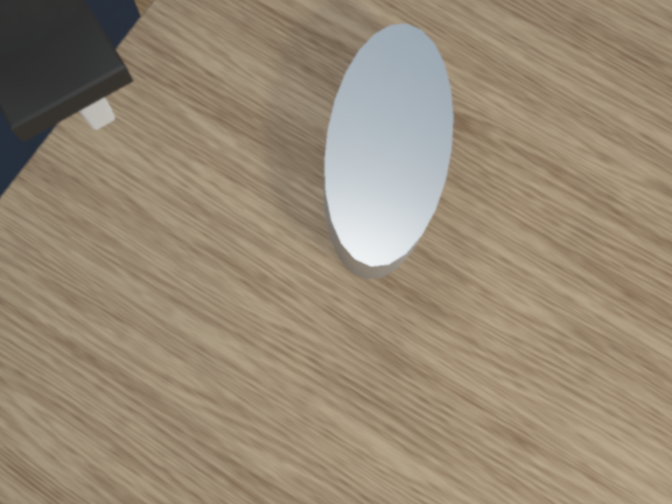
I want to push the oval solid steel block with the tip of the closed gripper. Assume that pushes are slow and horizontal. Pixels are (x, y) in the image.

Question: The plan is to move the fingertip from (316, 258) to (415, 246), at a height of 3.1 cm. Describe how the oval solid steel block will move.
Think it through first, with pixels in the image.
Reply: In the image, it goes mostly right.
The center of mass is at (386, 151). Projected to the push's height, it's at (388, 142).
The push's line passes below the center of mass.
Pushing right, below the center of mass, turns it counterclockwise.
Answer: It slides, and turns counterclockwise by about 25° (seen from above).
